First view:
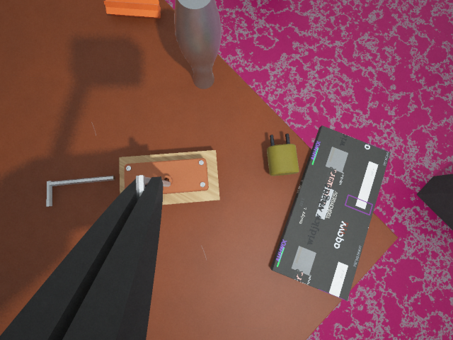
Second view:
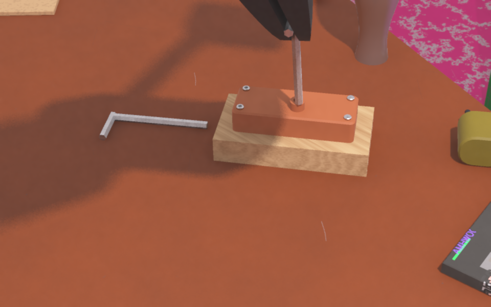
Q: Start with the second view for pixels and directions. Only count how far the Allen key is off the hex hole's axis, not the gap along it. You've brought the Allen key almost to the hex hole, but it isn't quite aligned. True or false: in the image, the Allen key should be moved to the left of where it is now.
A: True
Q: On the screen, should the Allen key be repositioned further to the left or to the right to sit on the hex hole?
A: It should be repositioned further to the left.
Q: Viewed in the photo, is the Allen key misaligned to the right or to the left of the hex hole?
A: Right
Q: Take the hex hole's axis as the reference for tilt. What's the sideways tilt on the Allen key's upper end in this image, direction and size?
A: Left, 3°
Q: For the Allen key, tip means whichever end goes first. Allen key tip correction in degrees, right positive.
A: -3
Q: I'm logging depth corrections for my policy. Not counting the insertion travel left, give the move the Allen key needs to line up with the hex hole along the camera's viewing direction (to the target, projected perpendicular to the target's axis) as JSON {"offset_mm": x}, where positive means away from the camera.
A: {"offset_mm": 3.9}
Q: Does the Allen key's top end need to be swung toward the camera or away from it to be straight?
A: The top end needs to be swung away from the camera.
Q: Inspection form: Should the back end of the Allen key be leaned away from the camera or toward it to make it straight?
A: The back end should be leaned 2° away from the camera.
